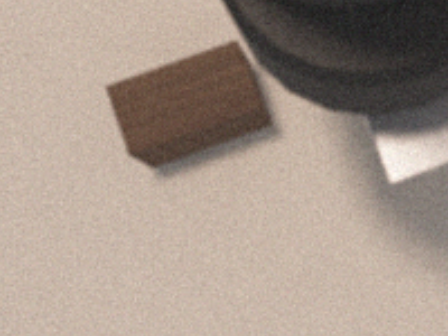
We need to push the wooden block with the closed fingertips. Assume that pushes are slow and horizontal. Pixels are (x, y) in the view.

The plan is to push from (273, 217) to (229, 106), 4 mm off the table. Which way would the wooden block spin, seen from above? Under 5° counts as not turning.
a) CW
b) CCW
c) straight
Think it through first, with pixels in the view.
In the view, it goes mostly up.
The center of mass is at (192, 106). Projected to the push's height, it's at (198, 112).
The push's line passes right of the center of mass.
Pushing up, right of the center of mass, turns it counterclockwise.
Answer: b
